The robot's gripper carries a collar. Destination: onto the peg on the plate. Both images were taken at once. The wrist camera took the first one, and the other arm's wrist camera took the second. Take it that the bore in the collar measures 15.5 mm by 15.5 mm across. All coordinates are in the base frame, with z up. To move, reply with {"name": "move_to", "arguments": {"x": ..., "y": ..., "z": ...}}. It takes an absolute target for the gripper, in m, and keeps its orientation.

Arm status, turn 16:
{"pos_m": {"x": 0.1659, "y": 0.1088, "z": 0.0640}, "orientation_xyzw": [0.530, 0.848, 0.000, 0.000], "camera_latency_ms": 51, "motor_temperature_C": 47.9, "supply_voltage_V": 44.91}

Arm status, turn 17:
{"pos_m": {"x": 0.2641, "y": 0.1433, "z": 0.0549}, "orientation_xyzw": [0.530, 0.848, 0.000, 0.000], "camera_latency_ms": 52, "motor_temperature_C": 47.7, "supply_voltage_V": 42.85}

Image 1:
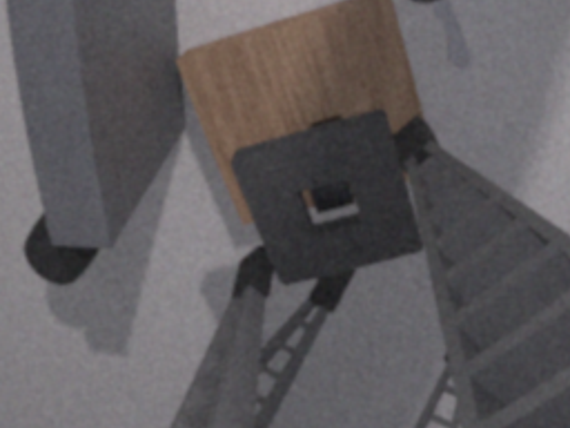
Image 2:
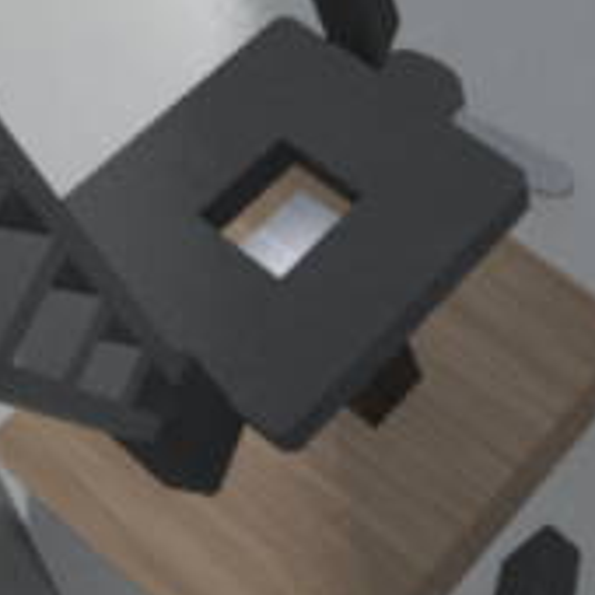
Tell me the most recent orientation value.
[0.530, 0.848, 0.000, 0.000]
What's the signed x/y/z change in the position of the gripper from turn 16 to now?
{"x": 0.0982, "y": 0.0345, "z": -0.0091}
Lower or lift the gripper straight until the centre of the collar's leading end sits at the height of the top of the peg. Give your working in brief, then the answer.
Now at {"x": 0.2641, "y": 0.1433, "z": 0.0549}
Move by {"x": 0.0000, "y": 0.0000, "z": -0.0029}
x: 0.2641 + 0.0000 = 0.2641
y: 0.1433 + 0.0000 = 0.1433
z: 0.0549 - 0.0029 = 0.0520
Final answer: {"name": "move_to", "arguments": {"x": 0.2641, "y": 0.1433, "z": 0.0520}}
